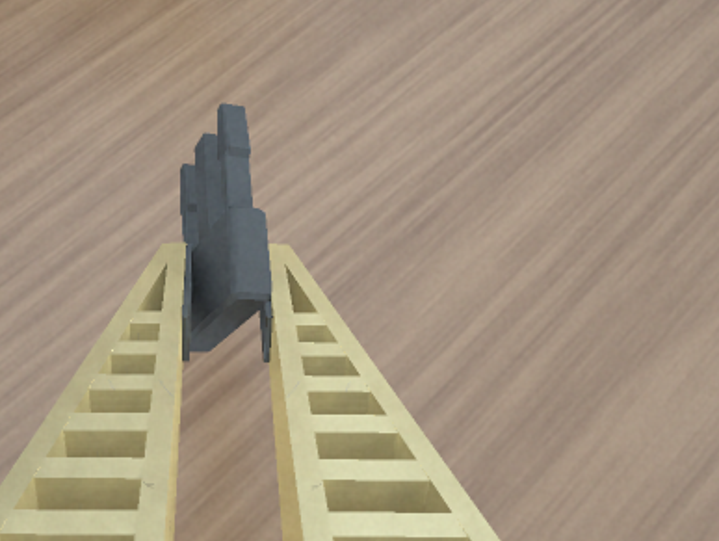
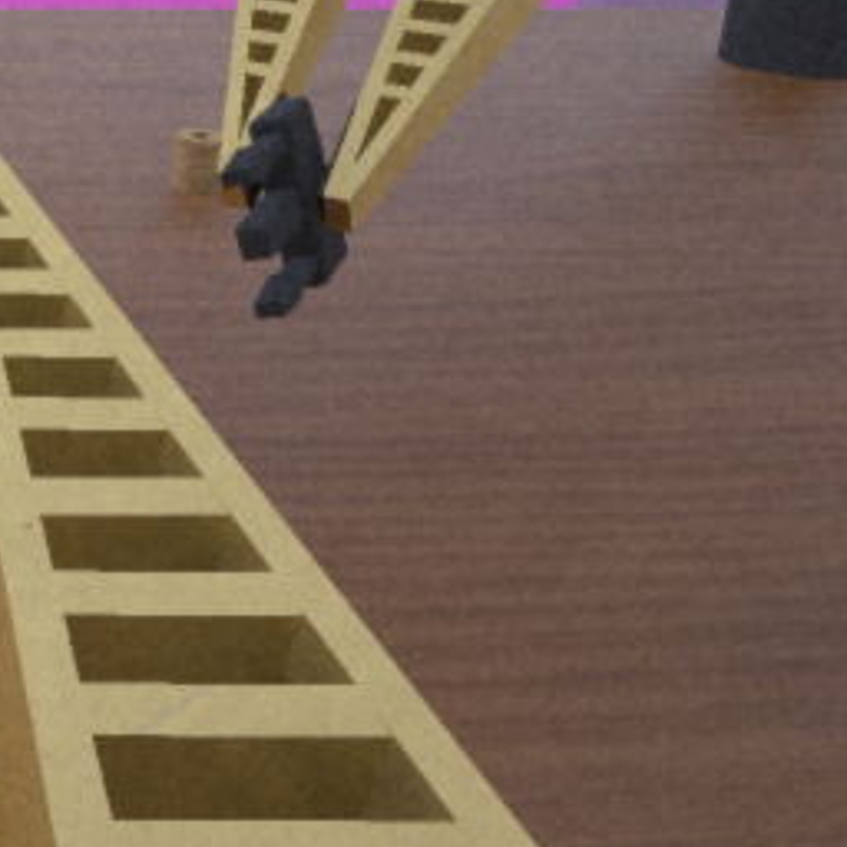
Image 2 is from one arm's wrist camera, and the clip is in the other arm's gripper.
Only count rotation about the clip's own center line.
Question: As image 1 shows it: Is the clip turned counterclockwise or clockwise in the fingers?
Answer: clockwise
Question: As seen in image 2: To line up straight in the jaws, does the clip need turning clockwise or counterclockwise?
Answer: clockwise
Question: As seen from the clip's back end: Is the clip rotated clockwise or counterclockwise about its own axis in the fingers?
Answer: clockwise
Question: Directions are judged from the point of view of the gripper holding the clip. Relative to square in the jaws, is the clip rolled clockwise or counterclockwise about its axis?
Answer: clockwise
